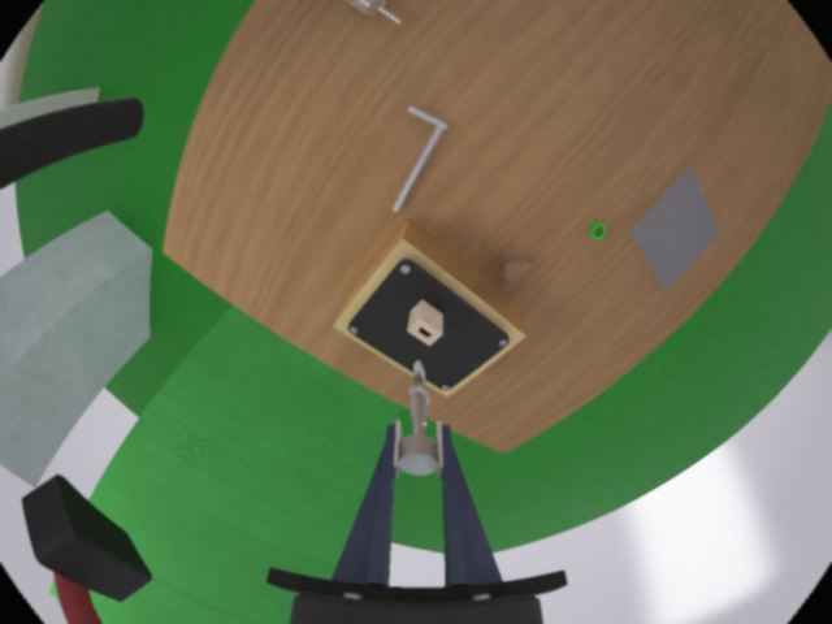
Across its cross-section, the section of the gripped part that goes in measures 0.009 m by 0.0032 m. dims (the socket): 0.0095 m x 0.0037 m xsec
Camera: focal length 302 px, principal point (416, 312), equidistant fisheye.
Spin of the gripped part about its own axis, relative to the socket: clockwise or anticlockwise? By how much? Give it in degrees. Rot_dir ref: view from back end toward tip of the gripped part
Clockwise, 28.9°

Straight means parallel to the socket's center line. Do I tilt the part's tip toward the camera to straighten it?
Yes.

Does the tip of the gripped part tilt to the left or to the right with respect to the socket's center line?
Left

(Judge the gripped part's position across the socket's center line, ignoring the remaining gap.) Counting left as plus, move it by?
-1 mm

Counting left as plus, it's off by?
1 mm
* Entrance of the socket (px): (424, 332)
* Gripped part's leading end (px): (419, 364)
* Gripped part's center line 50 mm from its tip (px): (418, 438)
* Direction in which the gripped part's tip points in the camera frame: [0.01, -0.50, 0.87]
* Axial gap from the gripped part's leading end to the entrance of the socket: 3.0 cm
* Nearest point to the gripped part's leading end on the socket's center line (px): (421, 365)
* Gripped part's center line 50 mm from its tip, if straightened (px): (410, 442)
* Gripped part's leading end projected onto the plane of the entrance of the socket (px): (422, 331)
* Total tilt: 5.3°
